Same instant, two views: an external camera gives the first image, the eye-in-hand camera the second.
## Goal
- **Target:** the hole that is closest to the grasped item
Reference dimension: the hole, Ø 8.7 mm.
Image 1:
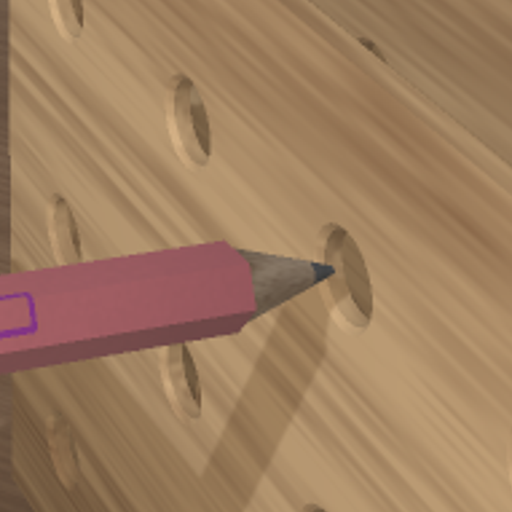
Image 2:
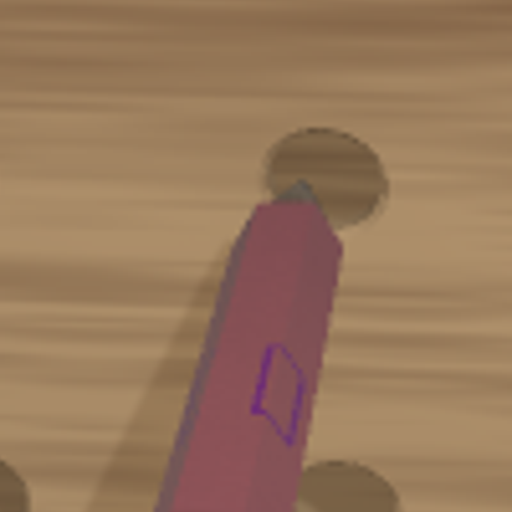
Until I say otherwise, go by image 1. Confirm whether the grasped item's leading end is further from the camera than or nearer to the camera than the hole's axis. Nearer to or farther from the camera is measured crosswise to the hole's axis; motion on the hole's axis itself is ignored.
Further
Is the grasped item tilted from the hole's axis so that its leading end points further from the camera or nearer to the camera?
Further
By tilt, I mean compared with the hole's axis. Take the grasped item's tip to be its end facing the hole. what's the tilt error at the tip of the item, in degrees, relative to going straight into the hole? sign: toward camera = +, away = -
-7.0°
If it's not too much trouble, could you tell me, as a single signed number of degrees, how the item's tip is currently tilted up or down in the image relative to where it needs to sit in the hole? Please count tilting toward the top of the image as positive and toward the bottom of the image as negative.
-2.7°
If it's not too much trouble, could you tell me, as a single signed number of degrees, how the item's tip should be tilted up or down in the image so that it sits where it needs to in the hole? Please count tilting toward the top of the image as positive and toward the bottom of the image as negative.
+2.7°
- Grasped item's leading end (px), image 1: x=332, y=270
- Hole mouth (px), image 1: x=342, y=279
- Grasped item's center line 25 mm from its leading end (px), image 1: x=80, y=311
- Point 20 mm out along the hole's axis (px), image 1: x=133, y=326
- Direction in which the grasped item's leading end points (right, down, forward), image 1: [0.93, -0.10, 0.36]
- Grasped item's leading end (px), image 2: x=303, y=185
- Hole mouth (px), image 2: x=323, y=186
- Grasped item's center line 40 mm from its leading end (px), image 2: x=232, y=474
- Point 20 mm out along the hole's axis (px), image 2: x=276, y=340
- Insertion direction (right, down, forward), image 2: [0.06, -0.37, 0.93]
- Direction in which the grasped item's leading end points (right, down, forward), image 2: [-0.01, -0.27, 0.96]
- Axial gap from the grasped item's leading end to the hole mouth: 0.2 mm
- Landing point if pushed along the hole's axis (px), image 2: x=303, y=184
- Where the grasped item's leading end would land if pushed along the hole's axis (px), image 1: x=334, y=269
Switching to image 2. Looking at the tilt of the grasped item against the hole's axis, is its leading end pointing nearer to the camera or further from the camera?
Further
